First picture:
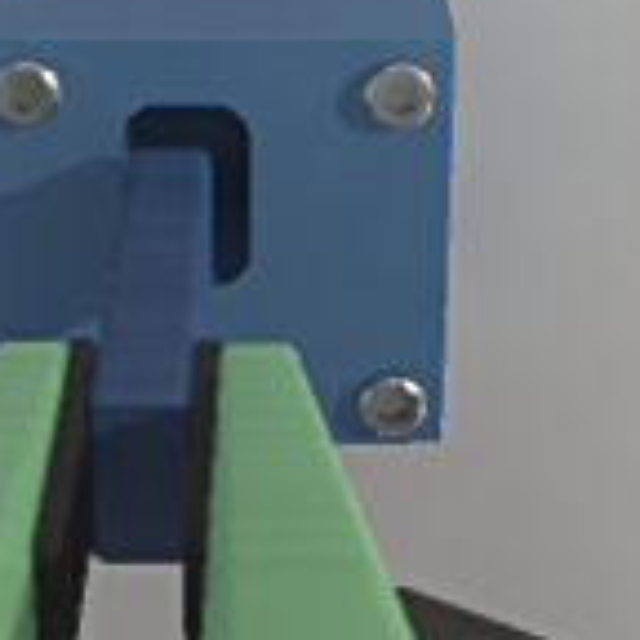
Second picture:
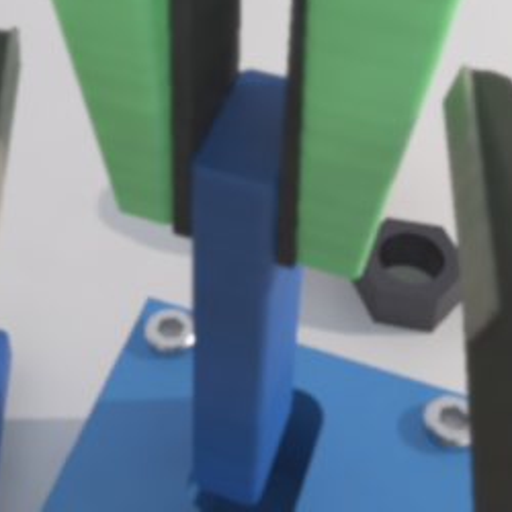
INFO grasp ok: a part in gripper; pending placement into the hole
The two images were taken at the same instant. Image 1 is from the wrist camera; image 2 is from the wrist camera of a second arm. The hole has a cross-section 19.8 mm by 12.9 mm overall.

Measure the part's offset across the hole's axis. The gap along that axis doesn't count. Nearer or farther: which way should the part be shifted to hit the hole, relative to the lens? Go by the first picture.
Nearer
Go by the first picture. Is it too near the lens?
No
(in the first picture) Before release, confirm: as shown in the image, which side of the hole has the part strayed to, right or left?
Left
